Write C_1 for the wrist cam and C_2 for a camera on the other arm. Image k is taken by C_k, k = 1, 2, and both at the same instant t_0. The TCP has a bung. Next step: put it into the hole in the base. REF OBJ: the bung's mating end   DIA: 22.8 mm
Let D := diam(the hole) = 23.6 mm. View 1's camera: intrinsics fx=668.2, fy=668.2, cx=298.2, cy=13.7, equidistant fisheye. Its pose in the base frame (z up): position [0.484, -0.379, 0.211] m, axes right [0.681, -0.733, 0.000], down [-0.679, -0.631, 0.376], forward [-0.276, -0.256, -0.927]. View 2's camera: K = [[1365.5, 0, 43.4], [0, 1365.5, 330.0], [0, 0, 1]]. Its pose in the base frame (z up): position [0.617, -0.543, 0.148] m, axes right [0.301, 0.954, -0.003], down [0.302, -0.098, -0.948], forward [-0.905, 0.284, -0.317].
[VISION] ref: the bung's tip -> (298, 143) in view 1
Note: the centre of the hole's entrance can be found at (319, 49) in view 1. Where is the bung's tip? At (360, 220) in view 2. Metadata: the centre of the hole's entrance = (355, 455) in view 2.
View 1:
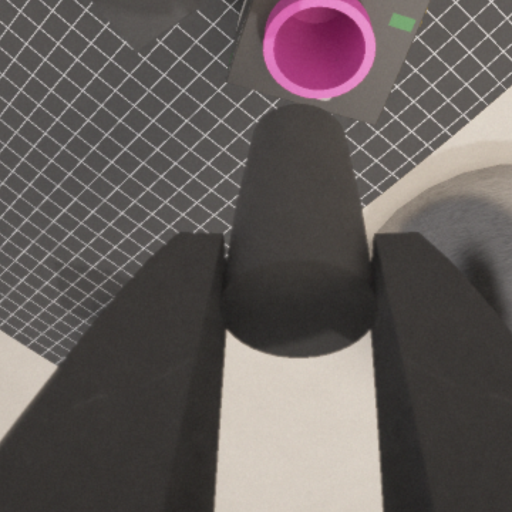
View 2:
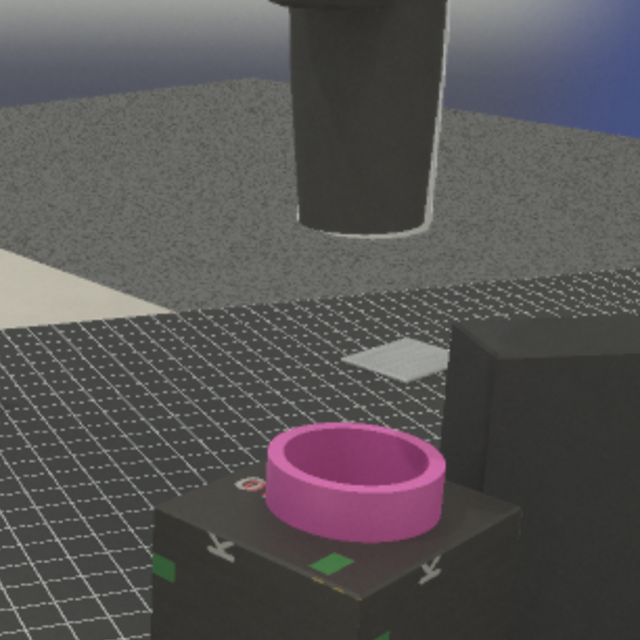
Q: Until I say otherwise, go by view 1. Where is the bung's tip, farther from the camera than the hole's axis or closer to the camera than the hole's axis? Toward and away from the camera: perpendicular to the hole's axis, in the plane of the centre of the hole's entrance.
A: Farther

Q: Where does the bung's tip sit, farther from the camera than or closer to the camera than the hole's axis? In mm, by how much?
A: 3 mm farther

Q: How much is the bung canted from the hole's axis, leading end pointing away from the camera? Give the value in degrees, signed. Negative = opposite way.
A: -3

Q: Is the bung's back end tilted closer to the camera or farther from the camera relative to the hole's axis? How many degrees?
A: 3 degrees farther

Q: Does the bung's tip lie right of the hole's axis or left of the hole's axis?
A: Left
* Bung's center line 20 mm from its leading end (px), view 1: (298, 207)
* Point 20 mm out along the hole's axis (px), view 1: (322, 86)
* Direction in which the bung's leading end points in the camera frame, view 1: [0.00, -0.42, 0.91]
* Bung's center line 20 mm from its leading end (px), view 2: (364, 95)
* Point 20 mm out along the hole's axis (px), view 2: (364, 340)
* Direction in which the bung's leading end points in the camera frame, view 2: [0.04, 0.95, 0.29]
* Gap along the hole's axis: 38 mm
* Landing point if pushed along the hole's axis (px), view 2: (344, 440)
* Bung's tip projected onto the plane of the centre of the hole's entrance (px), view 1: (298, 62)

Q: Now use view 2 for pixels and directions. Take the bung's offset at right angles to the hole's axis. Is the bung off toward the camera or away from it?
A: away

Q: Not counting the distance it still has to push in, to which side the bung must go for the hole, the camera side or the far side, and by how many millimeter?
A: To the camera side, 6 mm.
